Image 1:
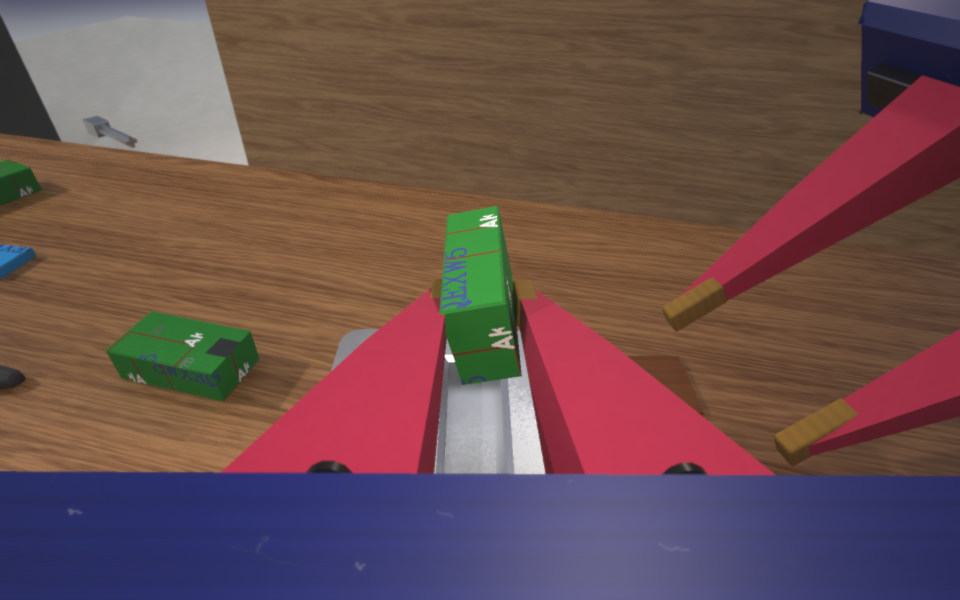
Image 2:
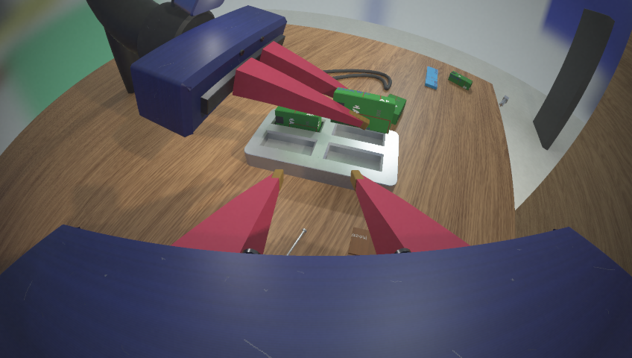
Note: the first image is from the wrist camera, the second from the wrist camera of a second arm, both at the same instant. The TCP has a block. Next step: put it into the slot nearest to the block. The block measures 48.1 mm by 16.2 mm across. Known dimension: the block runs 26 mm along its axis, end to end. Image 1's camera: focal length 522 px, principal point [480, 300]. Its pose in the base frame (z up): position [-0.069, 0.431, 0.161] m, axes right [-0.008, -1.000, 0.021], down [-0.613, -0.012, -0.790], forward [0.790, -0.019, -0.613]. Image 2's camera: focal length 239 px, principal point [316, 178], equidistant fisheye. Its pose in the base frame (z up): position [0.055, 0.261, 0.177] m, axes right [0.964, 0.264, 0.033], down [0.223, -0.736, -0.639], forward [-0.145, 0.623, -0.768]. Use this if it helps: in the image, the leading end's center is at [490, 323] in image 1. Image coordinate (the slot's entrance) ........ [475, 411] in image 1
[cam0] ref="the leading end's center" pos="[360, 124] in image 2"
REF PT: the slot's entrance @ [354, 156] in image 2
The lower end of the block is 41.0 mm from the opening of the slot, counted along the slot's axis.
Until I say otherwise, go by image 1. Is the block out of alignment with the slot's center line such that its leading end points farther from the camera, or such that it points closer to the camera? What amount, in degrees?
1° farther
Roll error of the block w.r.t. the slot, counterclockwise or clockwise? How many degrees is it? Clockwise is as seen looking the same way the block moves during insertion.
0°
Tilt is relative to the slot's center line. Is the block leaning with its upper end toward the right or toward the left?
Its upper end is leaning toward the left.
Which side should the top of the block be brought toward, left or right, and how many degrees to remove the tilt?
Right, 13°
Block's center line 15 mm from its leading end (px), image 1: [480, 284]
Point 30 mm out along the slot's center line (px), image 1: [476, 348]
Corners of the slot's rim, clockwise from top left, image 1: [448, 358], [501, 358], [508, 477], [441, 476]
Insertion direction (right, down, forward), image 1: [-0.02, 0.79, 0.61]
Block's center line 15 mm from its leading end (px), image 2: [363, 107]
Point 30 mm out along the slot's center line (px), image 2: [359, 131]
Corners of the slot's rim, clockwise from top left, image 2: [330, 143], [381, 155], [380, 169], [325, 157]
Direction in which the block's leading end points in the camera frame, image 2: [-0.08, 0.79, 0.61]
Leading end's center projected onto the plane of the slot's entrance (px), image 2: [353, 158]
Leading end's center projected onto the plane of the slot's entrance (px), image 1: [486, 412]
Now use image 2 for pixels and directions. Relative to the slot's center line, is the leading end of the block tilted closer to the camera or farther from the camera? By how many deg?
13° closer
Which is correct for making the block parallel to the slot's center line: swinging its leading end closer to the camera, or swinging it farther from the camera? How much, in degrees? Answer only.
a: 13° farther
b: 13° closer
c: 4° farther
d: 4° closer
a
